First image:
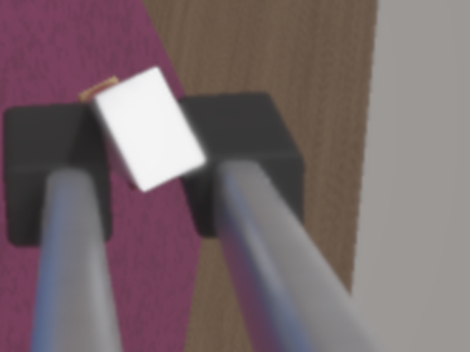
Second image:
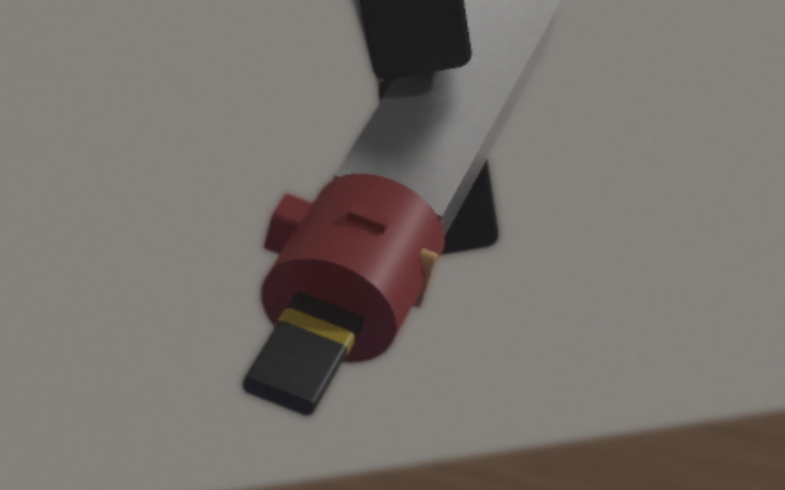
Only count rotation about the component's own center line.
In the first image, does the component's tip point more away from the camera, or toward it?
Away
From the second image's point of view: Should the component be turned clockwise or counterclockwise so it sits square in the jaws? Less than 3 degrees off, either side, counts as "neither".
Counterclockwise
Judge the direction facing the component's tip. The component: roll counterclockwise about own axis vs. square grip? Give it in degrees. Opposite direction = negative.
-23
